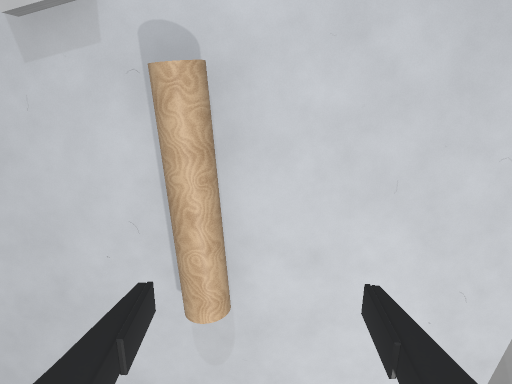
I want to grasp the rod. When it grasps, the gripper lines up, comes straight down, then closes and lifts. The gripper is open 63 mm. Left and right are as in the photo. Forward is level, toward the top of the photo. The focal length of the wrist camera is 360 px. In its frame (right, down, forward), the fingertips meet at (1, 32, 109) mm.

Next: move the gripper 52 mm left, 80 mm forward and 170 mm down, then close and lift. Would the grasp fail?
Yes

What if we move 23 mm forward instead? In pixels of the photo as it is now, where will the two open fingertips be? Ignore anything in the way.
(148, 227) and (369, 229)
